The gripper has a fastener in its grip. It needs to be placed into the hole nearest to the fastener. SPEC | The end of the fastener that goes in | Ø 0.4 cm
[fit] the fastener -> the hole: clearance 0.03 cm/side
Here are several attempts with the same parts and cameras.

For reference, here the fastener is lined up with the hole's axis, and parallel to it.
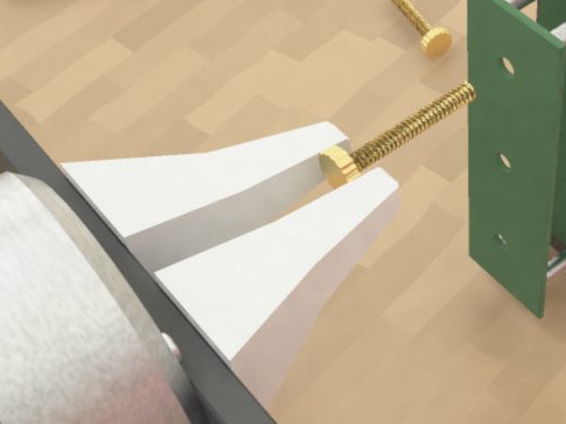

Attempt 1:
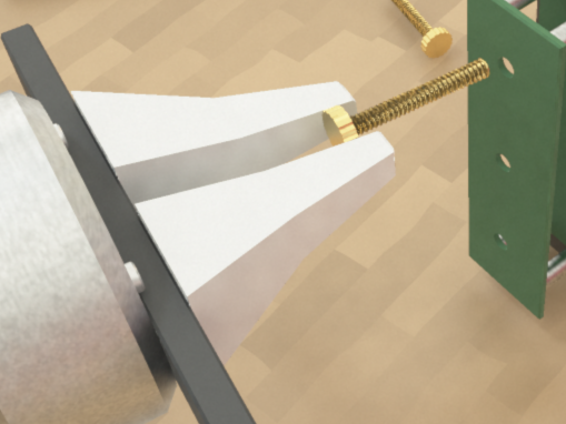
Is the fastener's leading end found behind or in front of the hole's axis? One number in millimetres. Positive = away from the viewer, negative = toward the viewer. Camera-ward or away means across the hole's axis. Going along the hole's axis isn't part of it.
-2.7
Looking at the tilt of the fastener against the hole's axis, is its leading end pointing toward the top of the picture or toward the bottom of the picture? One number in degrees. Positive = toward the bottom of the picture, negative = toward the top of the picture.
+7
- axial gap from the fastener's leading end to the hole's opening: 5.4 mm

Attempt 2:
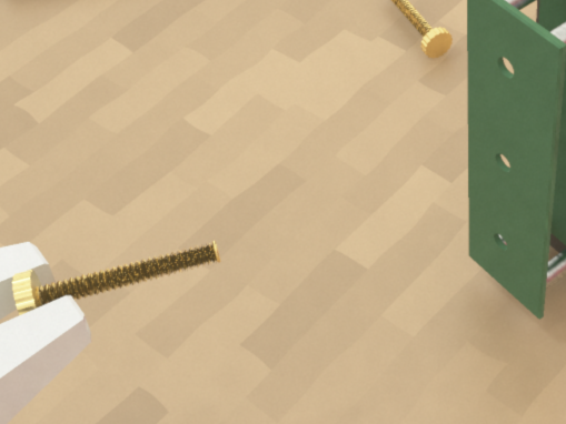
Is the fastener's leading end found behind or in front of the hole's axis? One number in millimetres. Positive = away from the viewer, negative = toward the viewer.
-0.1
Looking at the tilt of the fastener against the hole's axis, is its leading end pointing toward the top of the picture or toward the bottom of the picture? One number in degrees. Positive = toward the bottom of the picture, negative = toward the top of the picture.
+18
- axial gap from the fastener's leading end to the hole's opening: 66.0 mm

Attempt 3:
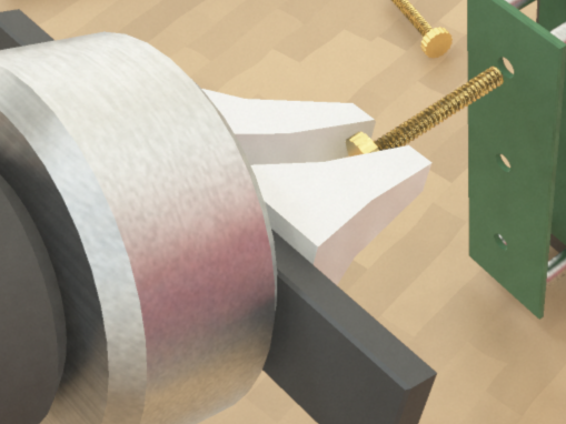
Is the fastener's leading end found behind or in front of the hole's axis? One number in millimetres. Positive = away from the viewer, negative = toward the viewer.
-2.5
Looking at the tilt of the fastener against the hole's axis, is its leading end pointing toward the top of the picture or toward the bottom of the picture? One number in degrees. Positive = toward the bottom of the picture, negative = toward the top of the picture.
0
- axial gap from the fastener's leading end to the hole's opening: 3.7 mm

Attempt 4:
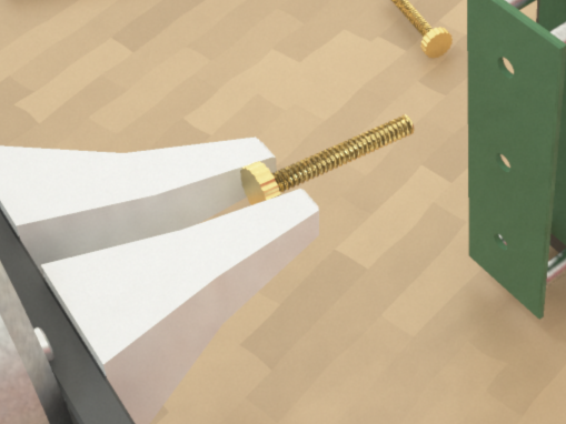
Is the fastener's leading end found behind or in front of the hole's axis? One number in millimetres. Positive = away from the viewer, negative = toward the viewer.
-0.8
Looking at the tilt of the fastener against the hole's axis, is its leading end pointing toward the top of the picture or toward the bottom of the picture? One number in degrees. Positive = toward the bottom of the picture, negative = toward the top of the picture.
+7
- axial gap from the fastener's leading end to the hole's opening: 24.2 mm

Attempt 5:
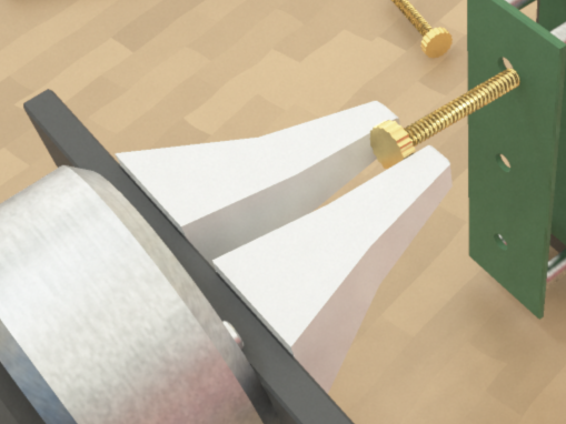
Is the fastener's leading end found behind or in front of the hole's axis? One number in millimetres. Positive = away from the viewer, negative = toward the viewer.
-1.7
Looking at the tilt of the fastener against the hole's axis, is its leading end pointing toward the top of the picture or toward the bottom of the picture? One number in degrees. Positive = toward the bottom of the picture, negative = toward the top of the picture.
+2
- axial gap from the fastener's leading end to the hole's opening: 0.6 mm
